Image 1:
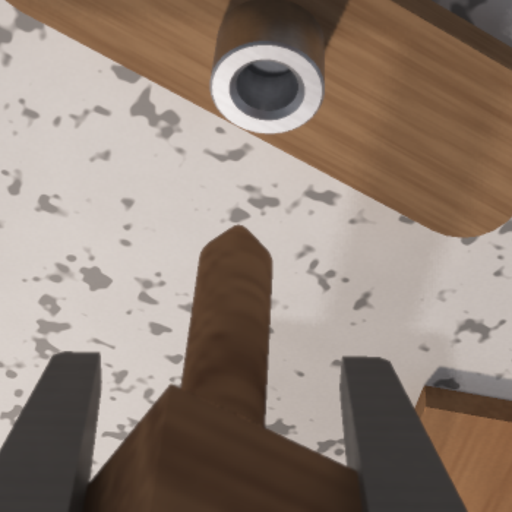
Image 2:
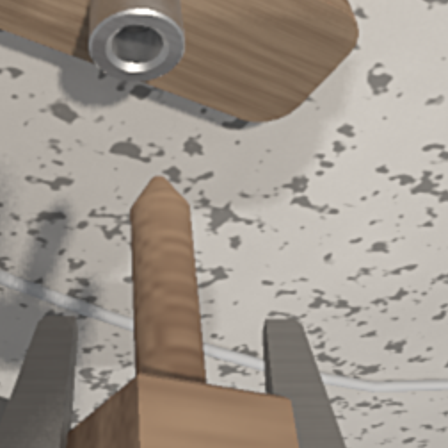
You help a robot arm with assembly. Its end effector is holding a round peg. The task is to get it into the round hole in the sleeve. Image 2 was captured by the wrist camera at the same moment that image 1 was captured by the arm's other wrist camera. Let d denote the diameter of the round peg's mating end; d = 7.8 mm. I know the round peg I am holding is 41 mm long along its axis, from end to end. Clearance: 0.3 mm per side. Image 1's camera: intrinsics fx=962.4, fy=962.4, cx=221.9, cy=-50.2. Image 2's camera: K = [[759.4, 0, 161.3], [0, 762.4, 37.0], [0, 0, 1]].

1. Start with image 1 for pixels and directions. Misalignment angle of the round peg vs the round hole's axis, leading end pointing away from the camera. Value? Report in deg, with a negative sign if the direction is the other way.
+3
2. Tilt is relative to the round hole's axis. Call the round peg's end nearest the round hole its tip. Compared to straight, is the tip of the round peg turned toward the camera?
No
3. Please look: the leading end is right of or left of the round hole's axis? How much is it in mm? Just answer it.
Left, 1.9 mm
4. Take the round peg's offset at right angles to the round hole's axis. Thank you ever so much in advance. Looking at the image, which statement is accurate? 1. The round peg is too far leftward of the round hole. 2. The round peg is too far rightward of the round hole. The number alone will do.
1
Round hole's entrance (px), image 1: [266, 90]
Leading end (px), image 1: [238, 231]
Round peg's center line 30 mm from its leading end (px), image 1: [214, 488]
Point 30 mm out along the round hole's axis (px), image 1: [253, 263]
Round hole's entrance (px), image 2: [137, 48]
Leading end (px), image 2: [158, 180]
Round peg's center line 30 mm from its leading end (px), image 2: [173, 416]
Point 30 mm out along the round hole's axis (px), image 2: [145, 203]
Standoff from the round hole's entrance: 26.0 mm
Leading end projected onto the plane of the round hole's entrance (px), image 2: [149, 49]
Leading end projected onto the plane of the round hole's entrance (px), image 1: [252, 87]
